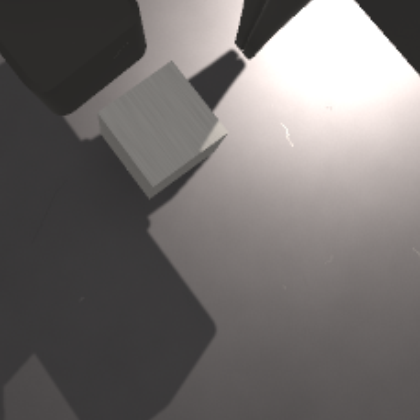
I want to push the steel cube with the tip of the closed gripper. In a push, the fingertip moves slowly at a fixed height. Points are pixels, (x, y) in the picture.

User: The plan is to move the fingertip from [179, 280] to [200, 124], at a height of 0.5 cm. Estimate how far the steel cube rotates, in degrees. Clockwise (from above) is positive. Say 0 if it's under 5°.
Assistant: -36
